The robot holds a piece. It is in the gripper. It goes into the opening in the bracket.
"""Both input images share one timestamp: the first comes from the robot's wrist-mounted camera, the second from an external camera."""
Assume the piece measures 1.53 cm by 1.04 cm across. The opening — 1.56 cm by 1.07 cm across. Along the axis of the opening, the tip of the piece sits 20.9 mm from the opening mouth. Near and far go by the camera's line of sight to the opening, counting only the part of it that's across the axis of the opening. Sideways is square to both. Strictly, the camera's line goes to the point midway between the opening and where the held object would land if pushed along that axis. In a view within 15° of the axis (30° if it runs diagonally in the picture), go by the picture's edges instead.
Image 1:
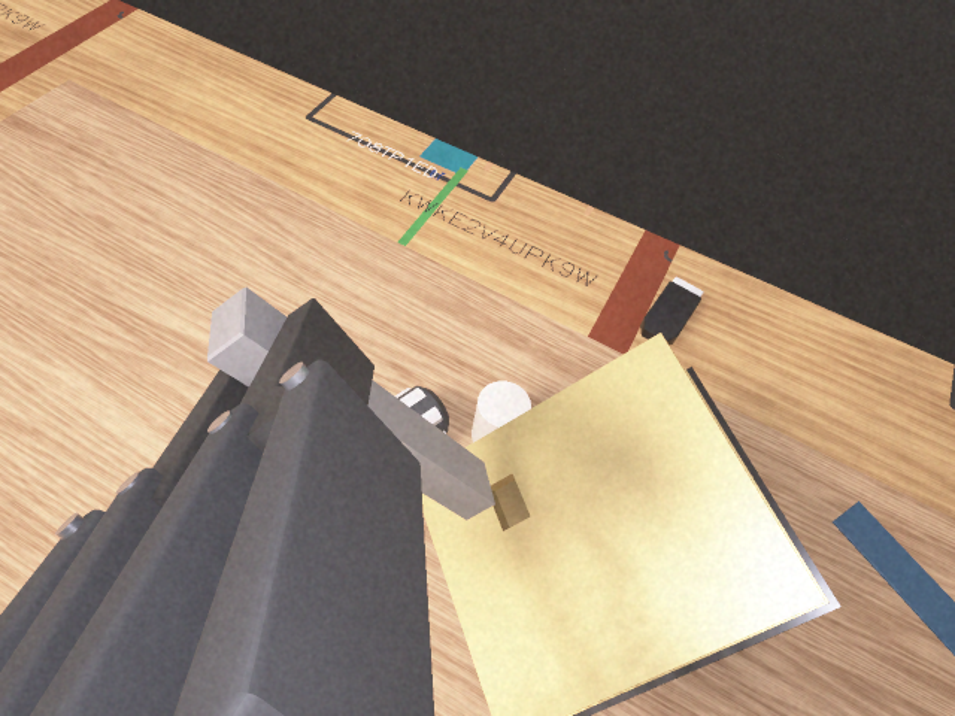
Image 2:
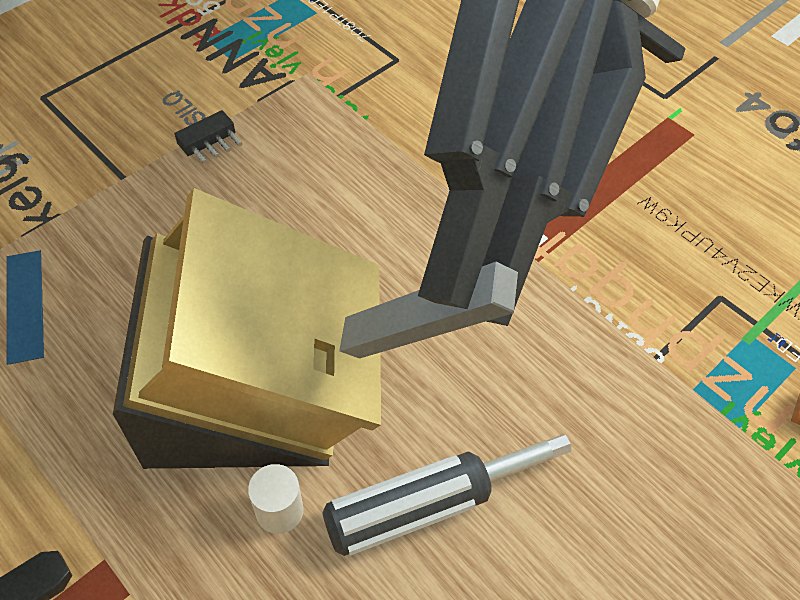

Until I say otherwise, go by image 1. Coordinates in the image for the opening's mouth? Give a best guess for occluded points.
[507, 502]

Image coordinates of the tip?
[476, 491]

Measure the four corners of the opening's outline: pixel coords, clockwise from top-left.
[485, 488], [512, 473], [530, 516], [503, 531]

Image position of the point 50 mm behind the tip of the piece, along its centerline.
[367, 417]

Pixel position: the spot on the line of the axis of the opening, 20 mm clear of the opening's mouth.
[479, 493]

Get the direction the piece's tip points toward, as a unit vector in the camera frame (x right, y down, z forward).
[0.55, 0.50, 0.67]

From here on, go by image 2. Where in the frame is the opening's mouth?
[324, 357]

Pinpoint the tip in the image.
[351, 338]

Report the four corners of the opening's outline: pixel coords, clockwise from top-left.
[314, 338], [334, 345], [334, 376], [313, 369]

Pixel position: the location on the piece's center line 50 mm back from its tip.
[424, 313]

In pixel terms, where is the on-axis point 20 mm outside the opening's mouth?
[349, 337]

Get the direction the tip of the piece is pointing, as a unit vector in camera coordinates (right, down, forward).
[-0.59, 0.22, 0.78]

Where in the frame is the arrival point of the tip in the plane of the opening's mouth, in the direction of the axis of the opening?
[324, 358]

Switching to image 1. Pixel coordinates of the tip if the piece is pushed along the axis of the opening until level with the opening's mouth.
[506, 500]

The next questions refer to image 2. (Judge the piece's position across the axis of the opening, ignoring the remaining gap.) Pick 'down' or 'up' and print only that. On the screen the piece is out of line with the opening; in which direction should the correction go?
up

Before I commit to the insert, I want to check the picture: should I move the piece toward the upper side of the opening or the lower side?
Move it toward the upper side in the picture.

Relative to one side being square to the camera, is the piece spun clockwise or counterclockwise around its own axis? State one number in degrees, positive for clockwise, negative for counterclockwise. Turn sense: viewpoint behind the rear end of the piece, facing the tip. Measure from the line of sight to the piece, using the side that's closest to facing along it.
33

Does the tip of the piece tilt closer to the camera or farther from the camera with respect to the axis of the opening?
farther

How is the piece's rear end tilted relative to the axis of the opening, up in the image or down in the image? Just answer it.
down

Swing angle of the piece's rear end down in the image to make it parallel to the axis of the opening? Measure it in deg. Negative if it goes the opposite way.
-11

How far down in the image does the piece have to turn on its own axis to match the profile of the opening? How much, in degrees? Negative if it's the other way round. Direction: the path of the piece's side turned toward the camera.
0

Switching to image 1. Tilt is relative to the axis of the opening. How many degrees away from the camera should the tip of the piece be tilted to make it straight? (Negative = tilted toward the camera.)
11°

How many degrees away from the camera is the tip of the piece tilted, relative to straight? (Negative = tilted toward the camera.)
-11°
